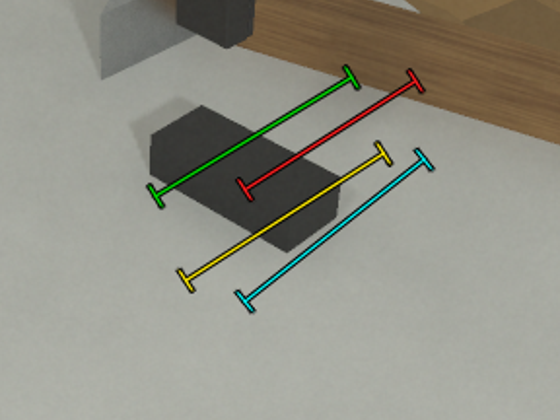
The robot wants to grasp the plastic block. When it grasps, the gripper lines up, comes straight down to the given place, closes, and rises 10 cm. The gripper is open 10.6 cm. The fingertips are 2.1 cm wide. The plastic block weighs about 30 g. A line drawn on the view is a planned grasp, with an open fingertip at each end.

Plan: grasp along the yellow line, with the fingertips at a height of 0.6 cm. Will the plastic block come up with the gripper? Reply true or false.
true
